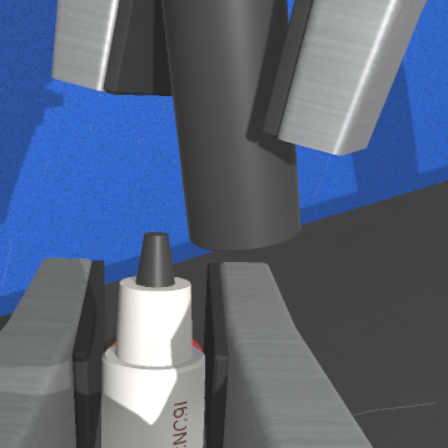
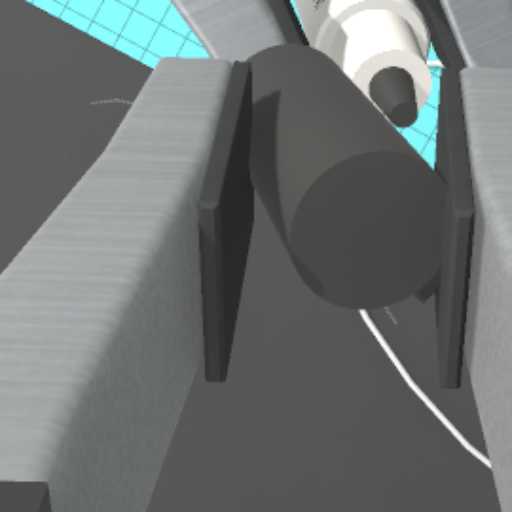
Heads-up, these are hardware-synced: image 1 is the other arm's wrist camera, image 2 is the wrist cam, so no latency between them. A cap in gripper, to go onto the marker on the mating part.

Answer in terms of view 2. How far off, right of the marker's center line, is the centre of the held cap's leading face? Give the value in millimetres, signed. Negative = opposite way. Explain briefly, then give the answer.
Leading end at [286, 106], marker at [404, 115]
Gap along the axis ≈ 2.0 mm
Pushed straight on, it lands at [284, 99]
Its miss has a component of 106.1 px left
Scale that way ≈ 7.65 px/mm
Offset = 106.1 / 7.65 = 13.9 mm
Final answer: -13.9
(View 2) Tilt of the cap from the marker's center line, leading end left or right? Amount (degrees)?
8° left
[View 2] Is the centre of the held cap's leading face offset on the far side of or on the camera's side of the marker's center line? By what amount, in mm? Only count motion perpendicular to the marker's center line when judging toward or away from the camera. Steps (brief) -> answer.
View 2: leading end at [286, 106], marker at [404, 115]
View 1: leading end at [244, 233], marker at [156, 233]
Let g be the gap along the axis, d the offset away from view 2's camera, and s the offset to the right in view 2
s ≈ -13.9 mm
In view 2 it looks -7.2 mm out along the axis: 0.53 g + 0.85 d + 0.07 s = -7.2
In view 1 it looks 0.3 mm out along the axis: 0.99 g + 0.17 d + 0.01 s = 0.3
Solving: g = 1.9 mm, d = -8.5 mm
Final answer: 8.5 mm to the camera's side
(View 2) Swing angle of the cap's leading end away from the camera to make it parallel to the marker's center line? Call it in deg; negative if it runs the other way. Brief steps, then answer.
If it were straight, the cap would be seen about 29° from end-on
It's seen about 21° from end-on
Its tail end leans 29 - 21 = 8° towards the camera, so its leading end points away from the camera
Final answer: -8
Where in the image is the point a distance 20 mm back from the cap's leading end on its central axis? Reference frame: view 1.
[232, 97]
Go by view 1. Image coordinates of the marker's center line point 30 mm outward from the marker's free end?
[159, 38]
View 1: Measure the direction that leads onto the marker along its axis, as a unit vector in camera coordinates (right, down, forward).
[-0.03, 0.97, 0.25]
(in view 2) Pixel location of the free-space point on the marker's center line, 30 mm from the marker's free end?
[462, 244]
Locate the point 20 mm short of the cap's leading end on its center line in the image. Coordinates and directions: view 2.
[324, 159]
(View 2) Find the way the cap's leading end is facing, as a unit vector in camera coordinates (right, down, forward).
[-0.29, -0.31, 0.91]
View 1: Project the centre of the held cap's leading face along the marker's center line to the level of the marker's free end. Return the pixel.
[244, 246]
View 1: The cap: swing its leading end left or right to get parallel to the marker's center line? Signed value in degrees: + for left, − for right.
8
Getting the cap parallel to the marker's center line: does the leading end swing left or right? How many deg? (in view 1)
8° left
